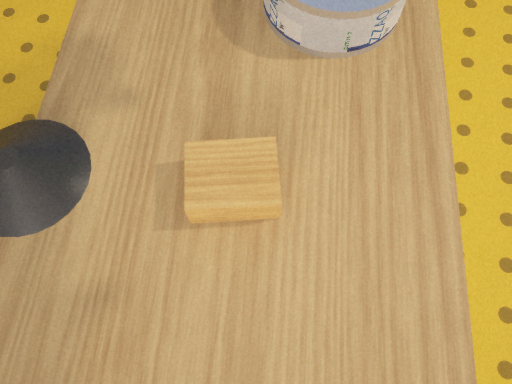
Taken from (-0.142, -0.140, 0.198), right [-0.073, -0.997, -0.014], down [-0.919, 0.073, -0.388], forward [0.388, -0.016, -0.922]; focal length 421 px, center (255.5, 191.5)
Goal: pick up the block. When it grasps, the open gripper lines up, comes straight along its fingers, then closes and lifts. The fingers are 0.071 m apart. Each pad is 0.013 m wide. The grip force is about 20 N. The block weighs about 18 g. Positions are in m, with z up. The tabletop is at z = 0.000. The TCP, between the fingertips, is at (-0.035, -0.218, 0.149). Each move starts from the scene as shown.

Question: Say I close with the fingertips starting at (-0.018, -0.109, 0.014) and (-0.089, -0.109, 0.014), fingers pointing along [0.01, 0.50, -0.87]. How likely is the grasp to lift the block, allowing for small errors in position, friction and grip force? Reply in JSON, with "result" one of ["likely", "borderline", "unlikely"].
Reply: {"result": "likely"}

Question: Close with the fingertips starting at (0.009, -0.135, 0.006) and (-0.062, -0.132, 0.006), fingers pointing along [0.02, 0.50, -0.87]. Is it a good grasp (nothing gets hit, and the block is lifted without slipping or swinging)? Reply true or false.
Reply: false

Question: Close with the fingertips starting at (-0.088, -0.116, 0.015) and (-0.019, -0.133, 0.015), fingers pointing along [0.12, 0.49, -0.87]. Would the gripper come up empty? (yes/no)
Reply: no

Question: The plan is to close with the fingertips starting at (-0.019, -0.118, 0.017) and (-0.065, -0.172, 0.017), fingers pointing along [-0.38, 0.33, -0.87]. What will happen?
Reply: It slips out of the fingers as they lift.
